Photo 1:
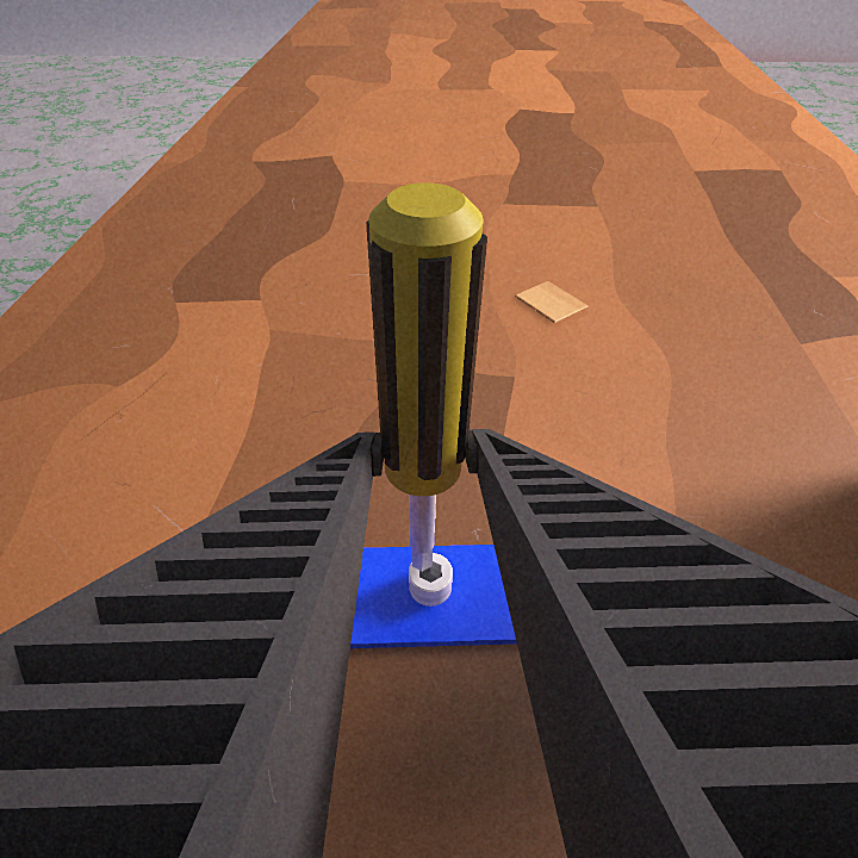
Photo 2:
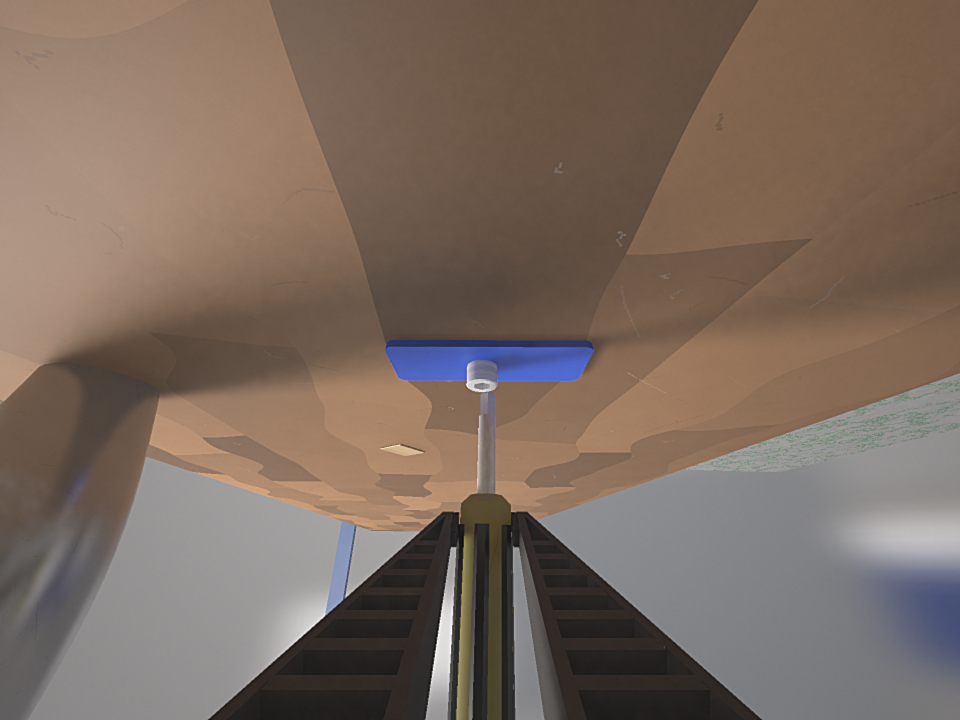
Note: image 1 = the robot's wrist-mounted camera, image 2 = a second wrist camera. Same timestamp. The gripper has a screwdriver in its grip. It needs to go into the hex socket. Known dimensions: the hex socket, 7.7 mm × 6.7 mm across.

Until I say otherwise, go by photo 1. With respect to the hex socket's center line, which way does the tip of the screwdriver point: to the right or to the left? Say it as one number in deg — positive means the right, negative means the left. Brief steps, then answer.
Tip at (421, 561)
50 mm back along its center line: (423, 447)
If it were straight, that would be at (419, 447)
The difference has a component of 3.7 px to the right
At about 4.34 px/mm, that's 3.7 / 4.34 = 0.9 mm
Its tail end leans asin(0.9 / 50) = 1° that way, so its tip points to the left
=> -1

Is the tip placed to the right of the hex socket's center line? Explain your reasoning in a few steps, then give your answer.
Tip at (421, 561), hex socket at (430, 571)
Gap along the axis ≈ 3.1 mm
Pushed straight in, it lands at (421, 567)
Its miss has a component of 8.6 px to the left
Scale that way ≈ 3.36 px/mm
Offset = 8.6 / 3.36 = 2.6 mm
=> no

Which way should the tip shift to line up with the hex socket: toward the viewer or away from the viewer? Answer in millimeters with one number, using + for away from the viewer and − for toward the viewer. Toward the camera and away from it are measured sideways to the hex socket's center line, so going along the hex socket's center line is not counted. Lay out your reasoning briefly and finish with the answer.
Photo 1: tip at (421, 561), hex socket at (430, 571)
Photo 2: tip at (487, 394), hex socket at (481, 386)
Let g be the gap along the axis, d the offset away from photo 1's camera, and s the offset to the right in photo 1
s ≈ -2.5 mm
In photo 1 it looks 2.7 mm out along the axis: 0.5 g + 0.86 d + 0.01 s = 2.7
In photo 2 it looks 3.3 mm out along the axis: 0.92 g + 0.4 d = 3.3
Solving: g = 3.0 mm, d = 1.4 mm
=> -1.4

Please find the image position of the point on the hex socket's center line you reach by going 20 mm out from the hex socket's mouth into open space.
(430, 533)

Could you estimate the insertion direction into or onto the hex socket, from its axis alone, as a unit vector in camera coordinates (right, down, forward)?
[0.01, 0.69, 0.73]

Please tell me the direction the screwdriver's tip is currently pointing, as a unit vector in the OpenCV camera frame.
[0.00, 0.69, 0.73]

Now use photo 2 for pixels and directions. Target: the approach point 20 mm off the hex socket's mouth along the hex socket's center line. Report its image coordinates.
(481, 432)

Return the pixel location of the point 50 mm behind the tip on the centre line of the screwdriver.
(485, 524)

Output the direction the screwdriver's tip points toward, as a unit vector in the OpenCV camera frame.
[0.02, -0.87, 0.49]

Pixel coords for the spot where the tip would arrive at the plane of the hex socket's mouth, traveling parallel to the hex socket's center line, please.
(487, 387)
